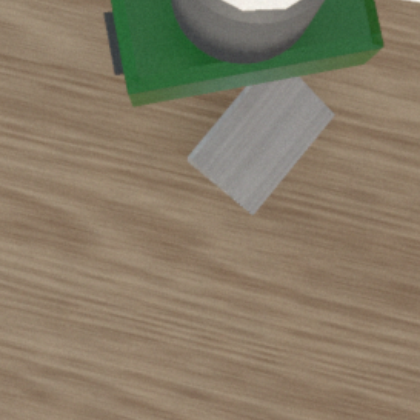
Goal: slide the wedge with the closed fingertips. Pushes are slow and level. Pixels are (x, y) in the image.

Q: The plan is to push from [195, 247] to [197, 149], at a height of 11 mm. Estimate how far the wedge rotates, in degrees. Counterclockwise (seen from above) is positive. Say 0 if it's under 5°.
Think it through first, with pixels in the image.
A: In the image, it goes mostly up.
The center of mass is at [253, 128].
The push's line passes left of the center of mass.
Pushing up, left of the center of mass, turns it clockwise.
Answer: -21
